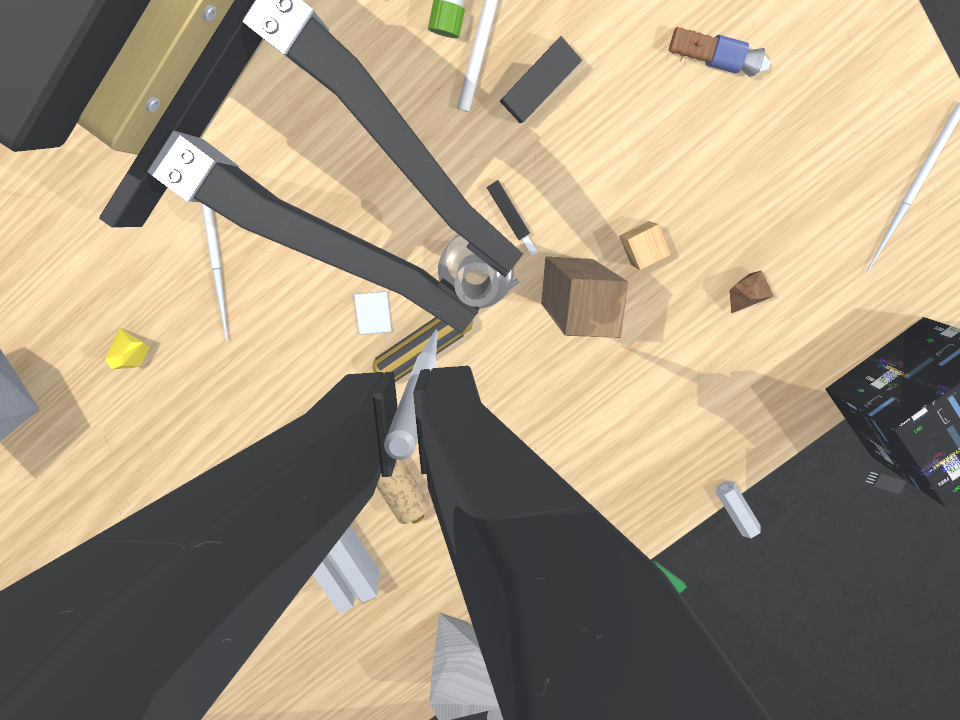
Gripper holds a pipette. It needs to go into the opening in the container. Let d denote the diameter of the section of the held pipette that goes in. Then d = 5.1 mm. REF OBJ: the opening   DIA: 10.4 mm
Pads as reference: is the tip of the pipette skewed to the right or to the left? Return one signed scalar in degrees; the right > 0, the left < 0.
0
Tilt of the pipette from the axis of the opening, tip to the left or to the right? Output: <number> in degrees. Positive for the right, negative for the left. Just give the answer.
0
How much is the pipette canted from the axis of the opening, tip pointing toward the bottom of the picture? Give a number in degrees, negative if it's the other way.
0
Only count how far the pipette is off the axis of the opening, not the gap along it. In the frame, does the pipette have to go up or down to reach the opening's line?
It has to go up in the frame.
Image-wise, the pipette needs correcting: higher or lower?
Higher
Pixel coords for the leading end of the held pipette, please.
[436, 330]
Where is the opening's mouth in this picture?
[476, 284]
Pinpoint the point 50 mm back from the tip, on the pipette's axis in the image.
[425, 363]
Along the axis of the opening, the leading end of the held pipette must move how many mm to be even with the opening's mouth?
Can't tell exactly when looking along the axis: roughly 0 to 6 mm. A side view would help.
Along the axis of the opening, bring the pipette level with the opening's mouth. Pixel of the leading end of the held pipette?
[436, 330]
